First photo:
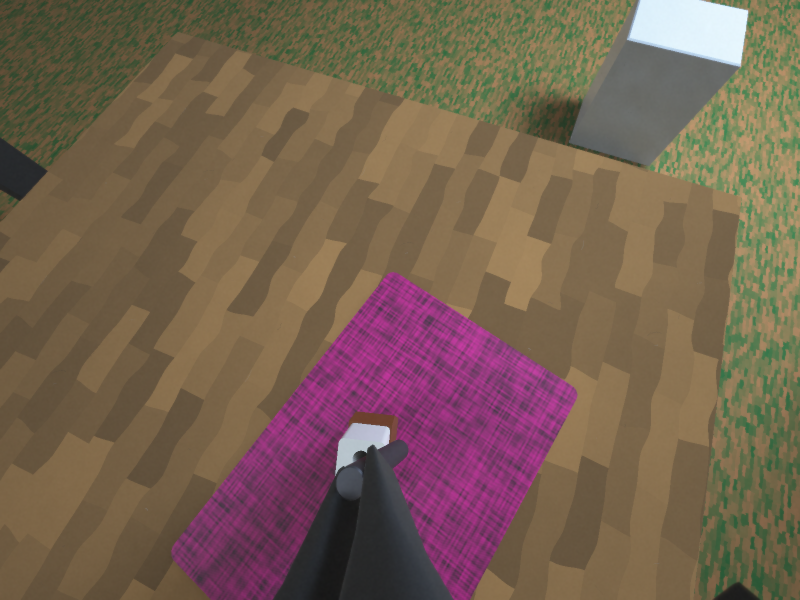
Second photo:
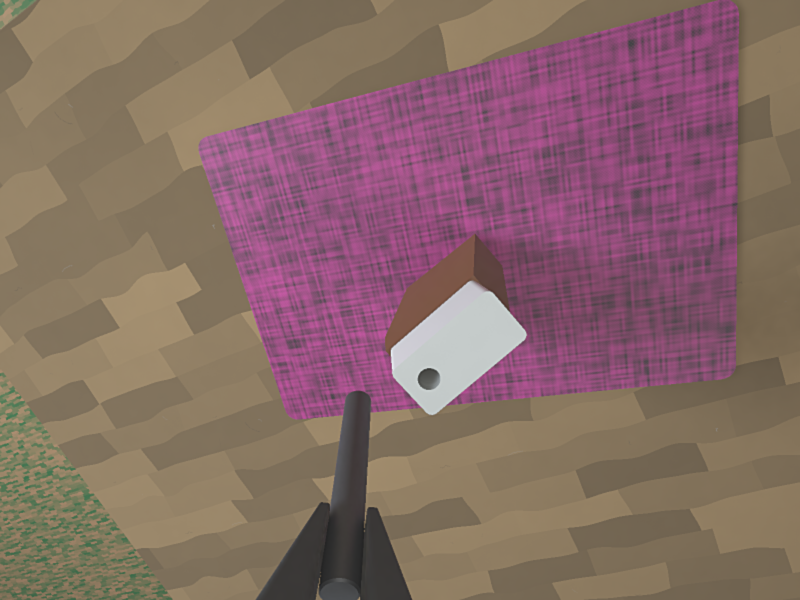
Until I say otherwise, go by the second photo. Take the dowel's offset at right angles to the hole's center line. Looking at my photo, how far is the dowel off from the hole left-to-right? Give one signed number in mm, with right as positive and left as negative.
-31 mm
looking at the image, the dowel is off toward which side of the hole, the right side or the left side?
the left side
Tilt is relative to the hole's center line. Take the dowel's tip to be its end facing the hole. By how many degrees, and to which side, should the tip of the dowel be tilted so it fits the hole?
2° to the left
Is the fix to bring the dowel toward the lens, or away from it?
Away from the lens, 7 mm.
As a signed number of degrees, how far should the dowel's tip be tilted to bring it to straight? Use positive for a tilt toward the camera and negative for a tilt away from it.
-14°
